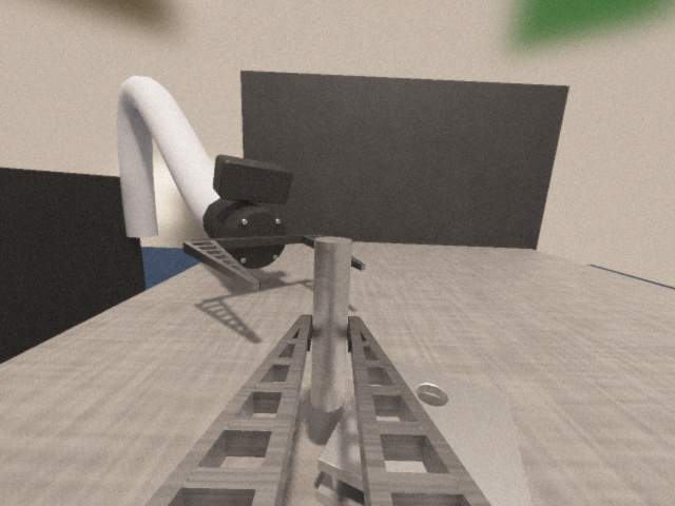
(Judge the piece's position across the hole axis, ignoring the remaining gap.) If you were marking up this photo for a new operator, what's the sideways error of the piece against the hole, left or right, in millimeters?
Left, 43.8 mm
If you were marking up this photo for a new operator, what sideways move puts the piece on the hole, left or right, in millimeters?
Right, 43.8 mm
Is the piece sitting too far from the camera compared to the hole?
No
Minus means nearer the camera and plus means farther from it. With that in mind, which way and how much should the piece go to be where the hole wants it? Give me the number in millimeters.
+22.7 mm
